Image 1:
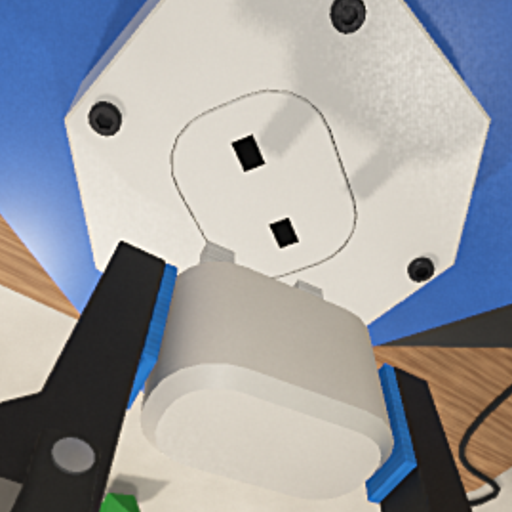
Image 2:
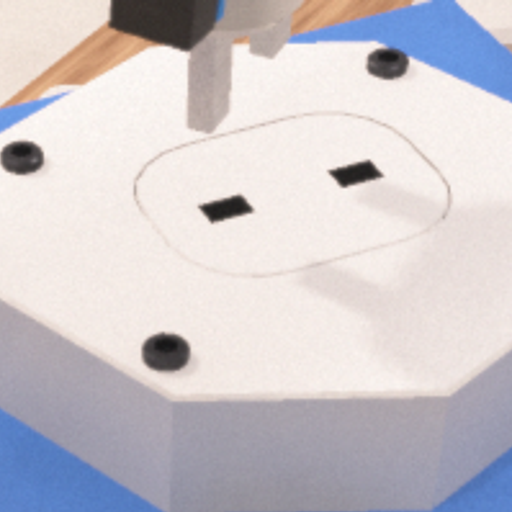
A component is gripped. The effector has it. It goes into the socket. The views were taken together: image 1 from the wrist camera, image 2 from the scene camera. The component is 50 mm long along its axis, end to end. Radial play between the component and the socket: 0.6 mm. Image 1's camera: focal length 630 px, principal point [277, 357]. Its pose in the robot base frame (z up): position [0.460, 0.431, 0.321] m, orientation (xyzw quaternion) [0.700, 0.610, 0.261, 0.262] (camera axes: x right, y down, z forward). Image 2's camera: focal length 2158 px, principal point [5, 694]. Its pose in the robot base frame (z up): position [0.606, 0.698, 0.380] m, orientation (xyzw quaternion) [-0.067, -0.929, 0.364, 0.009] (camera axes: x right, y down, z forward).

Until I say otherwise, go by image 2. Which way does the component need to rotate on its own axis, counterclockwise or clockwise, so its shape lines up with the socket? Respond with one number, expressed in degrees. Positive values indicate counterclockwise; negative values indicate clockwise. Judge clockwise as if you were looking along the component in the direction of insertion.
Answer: -39.7
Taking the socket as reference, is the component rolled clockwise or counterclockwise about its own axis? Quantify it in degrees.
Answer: Counterclockwise, 39.7°
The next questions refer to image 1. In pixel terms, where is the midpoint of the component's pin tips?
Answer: [262, 271]
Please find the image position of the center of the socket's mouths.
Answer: [267, 195]
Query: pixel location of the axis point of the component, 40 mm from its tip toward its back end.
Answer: [269, 406]
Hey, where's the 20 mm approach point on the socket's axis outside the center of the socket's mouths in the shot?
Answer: [270, 243]
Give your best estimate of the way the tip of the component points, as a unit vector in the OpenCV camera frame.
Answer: [-0.05, -0.69, 0.73]
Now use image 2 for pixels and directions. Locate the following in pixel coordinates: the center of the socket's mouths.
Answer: [291, 191]
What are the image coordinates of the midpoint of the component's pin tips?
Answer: [239, 84]
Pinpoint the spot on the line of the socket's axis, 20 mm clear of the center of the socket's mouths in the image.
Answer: [300, 74]
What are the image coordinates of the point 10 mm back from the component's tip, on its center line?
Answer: [242, 23]
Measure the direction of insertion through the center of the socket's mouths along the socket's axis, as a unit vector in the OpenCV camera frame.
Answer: [0.03, 0.68, 0.73]
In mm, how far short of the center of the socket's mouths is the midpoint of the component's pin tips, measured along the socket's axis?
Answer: 17.5 mm
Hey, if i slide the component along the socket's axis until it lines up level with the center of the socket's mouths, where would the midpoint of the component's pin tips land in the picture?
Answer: [233, 186]
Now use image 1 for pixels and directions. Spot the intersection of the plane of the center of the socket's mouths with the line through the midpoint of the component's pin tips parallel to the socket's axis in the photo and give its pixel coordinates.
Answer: [260, 228]
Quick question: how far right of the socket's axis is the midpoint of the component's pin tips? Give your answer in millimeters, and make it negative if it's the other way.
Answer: -2.0
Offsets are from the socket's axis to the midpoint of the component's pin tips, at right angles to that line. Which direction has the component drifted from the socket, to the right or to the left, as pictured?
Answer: It has drifted to the left.
